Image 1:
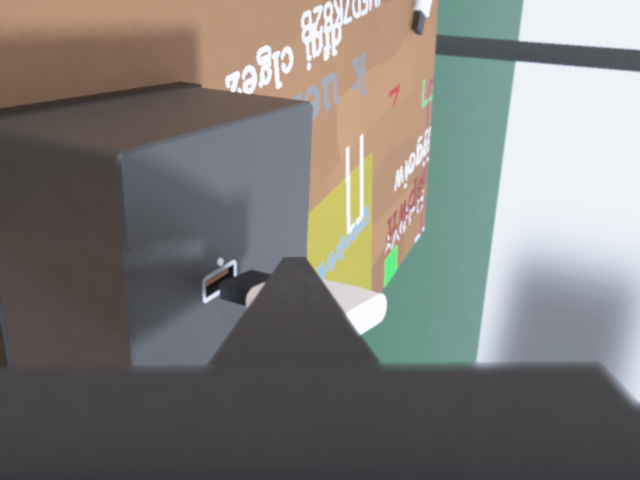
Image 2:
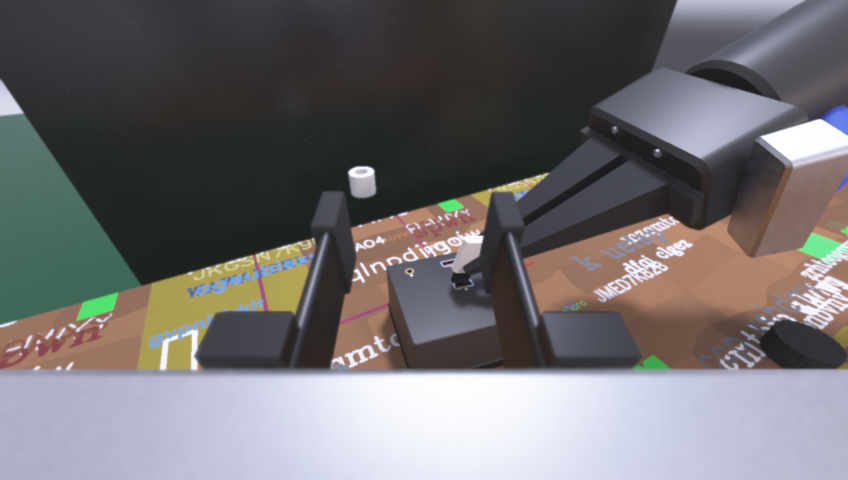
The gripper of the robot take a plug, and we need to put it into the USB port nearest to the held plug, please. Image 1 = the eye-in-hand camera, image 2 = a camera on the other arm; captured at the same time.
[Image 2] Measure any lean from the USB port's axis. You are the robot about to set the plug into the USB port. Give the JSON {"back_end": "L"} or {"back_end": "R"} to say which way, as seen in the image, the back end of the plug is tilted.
{"back_end": "R"}
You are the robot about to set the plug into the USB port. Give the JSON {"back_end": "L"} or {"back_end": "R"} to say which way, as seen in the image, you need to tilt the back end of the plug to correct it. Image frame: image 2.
{"back_end": "L"}
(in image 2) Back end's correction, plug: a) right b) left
b
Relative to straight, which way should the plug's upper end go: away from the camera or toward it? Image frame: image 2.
Its upper end should go away from the camera.
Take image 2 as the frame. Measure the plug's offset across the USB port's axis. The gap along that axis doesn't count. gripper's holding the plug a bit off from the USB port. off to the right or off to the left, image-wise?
to the left
